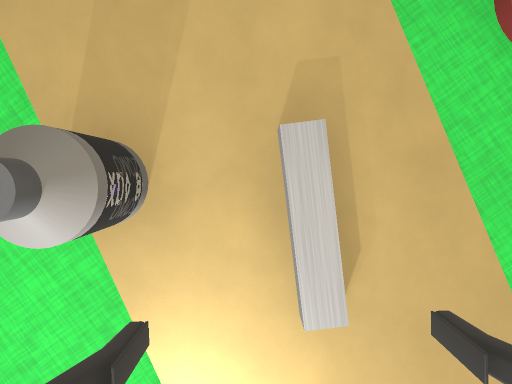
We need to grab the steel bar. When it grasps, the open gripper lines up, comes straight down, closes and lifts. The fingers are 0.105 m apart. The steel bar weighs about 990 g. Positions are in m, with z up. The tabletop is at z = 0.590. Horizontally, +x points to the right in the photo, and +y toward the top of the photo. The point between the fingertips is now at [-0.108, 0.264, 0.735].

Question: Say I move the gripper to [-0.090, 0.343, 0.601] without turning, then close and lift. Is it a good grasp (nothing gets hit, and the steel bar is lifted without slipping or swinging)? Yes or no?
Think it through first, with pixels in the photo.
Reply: Open fingertips: [225, 145] and [373, 139]
Their height above the table: 0.011 m
Way in: clear.
The fingers overlap it by 0.019 m from their tips.
Width at the pads: 0.030 m
Once gripped, the pads press on it about 5° from head-on.
Weight: about 990 g
Center of mass: [311, 223], 0.058 m horizontally from the middle of where it's gripped
That's more twist than the pads can resist.
Answer: No
